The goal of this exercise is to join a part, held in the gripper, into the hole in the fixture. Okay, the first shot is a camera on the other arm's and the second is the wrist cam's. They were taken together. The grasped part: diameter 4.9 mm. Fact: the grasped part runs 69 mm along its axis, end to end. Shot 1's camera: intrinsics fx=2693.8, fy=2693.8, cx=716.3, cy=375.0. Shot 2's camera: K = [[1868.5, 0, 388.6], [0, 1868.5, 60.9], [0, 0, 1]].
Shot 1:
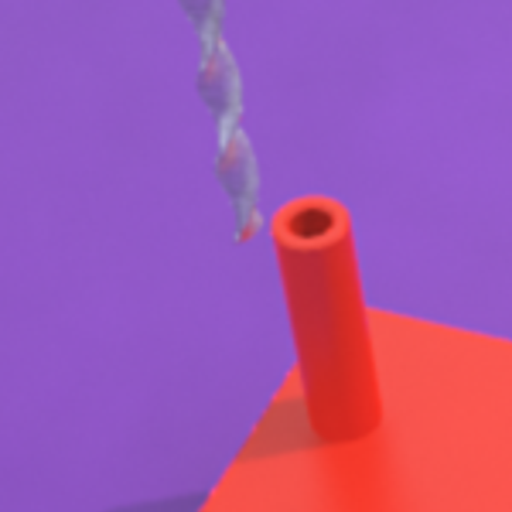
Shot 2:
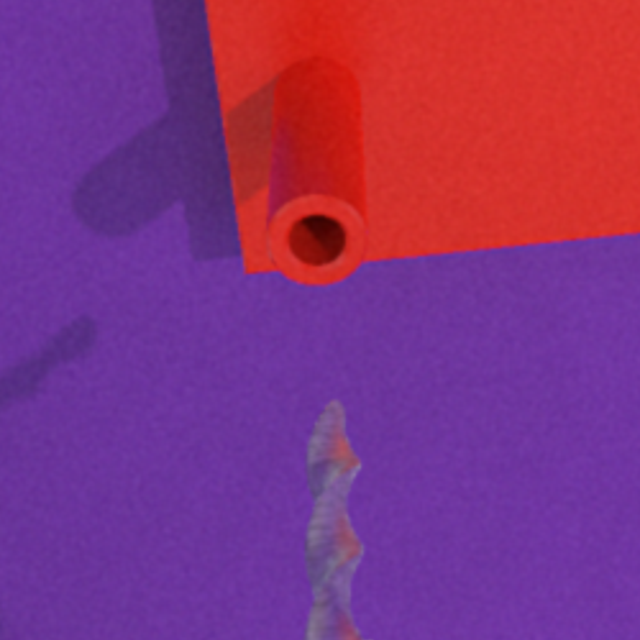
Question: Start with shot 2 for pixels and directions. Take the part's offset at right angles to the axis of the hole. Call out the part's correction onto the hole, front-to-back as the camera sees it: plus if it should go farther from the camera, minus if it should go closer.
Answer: -13.3 mm

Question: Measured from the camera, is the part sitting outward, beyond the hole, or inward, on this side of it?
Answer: Outward
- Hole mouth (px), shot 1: x=310, y=220
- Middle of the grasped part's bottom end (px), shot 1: x=248, y=230
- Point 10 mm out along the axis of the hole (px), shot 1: x=298, y=158
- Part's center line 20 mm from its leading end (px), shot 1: x=221, y=96
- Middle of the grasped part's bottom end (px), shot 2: x=333, y=423
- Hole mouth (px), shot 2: x=317, y=242
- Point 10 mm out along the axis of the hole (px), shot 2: x=316, y=295
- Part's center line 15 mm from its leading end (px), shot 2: x=334, y=521
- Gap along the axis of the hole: 10.1 mm
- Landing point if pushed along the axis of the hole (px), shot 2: x=332, y=364
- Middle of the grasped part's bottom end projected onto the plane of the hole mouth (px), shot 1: x=261, y=293
